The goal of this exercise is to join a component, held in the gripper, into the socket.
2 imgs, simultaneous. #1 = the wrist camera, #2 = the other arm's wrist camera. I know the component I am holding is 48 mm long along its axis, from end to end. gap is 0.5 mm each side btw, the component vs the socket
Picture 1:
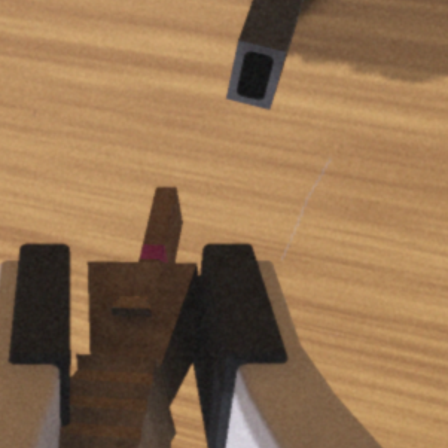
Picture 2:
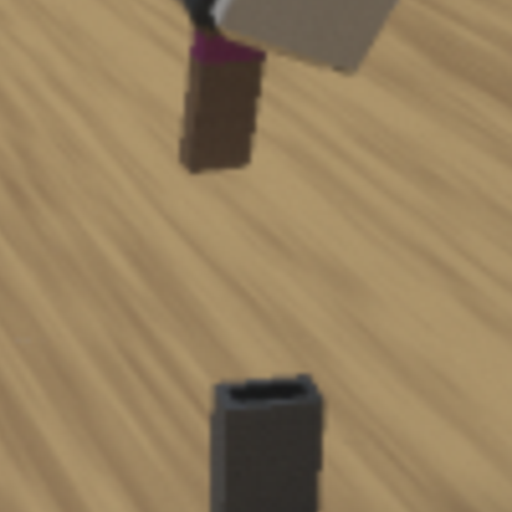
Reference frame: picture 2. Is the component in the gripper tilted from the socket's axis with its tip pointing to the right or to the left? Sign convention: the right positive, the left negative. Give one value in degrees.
-6
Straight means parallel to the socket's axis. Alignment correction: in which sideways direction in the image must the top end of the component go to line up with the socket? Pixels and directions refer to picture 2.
Left
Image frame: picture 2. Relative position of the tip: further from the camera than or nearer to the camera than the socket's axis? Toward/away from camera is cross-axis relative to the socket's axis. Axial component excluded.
Further
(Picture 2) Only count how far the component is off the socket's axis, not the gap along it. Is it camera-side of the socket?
No.
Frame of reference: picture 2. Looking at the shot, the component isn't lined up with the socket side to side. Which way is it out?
Left
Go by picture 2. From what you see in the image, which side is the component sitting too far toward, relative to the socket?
The left
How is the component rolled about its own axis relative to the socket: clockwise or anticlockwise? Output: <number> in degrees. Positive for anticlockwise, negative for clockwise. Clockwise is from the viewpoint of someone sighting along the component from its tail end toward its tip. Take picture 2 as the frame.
15
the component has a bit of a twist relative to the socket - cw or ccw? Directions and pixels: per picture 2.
ccw
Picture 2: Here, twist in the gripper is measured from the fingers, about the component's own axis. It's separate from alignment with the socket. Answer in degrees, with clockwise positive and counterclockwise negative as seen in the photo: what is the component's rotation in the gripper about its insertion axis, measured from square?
-13°
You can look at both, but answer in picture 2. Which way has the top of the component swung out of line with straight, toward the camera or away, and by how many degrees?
Toward the camera, 5°
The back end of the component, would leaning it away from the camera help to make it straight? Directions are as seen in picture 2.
Yes
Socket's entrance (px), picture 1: [254, 76]
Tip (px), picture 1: [169, 204]
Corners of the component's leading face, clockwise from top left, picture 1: [155, 185], [177, 185], [183, 222], [163, 222]
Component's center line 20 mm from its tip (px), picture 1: [146, 314]
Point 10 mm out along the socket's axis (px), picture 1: [239, 122]
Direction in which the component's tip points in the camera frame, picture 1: [0.21, -0.79, 0.58]
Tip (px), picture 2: [213, 164]
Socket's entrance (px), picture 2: [268, 391]
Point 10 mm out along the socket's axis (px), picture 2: [271, 305]
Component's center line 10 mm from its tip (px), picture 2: [226, 67]
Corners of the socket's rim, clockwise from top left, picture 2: [227, 387], [299, 380], [309, 395], [236, 403]
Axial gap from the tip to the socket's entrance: 23.4 mm
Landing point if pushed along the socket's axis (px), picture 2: [210, 374]
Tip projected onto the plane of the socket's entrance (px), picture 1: [210, 93]
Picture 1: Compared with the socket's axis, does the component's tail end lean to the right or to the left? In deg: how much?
Right, 6°
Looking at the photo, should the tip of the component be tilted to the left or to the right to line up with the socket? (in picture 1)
To the right.
